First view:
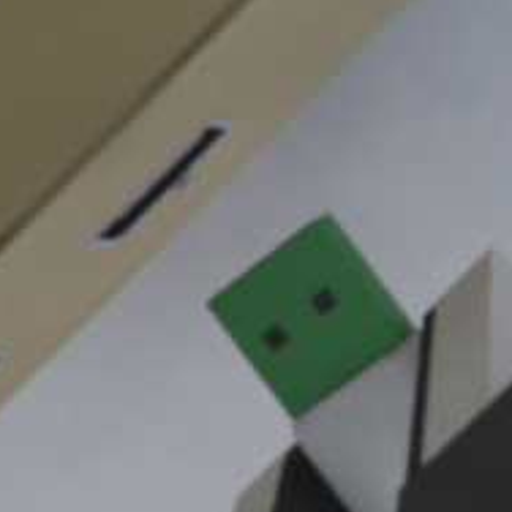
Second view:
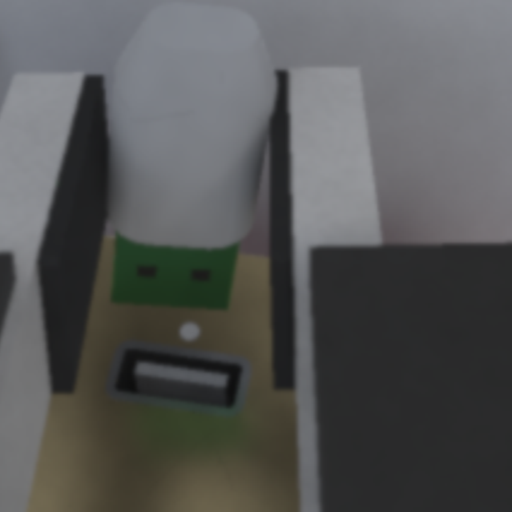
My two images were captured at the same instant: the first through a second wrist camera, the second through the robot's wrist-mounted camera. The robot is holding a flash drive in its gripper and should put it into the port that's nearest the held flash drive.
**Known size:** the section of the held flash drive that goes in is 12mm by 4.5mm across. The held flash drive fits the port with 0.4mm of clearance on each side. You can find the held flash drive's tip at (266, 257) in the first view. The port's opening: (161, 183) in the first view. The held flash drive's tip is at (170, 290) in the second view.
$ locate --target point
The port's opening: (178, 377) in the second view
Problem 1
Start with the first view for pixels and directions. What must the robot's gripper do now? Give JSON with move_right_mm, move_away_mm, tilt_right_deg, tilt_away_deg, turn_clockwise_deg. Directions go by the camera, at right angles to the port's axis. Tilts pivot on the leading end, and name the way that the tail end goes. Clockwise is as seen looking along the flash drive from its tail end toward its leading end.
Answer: {"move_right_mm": -2.1, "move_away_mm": -4.0, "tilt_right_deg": 6, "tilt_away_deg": -6, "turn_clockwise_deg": 11}
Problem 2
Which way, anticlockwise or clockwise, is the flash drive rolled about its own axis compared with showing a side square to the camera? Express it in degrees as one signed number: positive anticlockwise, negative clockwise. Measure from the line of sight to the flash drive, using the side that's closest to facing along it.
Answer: 24
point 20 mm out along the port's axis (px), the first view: (333, 368)
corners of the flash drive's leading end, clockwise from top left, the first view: (202, 304), (312, 219), (330, 210), (224, 292)
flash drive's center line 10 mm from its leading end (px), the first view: (340, 355)
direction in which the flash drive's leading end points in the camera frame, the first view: [-0.59, -0.80, -0.04]
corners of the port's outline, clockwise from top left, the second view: (125, 347), (243, 364), (234, 409), (112, 391)
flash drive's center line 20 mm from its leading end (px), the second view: (186, 157)
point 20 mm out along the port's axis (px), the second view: (164, 265)
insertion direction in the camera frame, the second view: [0.03, 0.71, 0.70]
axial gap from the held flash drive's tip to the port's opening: 9.3 mm
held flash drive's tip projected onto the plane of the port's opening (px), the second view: (176, 340)
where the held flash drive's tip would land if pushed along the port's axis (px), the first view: (189, 174)
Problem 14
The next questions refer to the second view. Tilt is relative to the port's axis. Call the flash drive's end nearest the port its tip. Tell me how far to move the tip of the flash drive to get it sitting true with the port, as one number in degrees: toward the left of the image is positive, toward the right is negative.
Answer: -9°
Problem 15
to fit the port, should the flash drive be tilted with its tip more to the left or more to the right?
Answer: right
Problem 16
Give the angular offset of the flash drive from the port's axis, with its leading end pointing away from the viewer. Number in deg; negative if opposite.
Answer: -2
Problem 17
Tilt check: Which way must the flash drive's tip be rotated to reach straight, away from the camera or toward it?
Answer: The tip must be rotated 2° away from the camera.
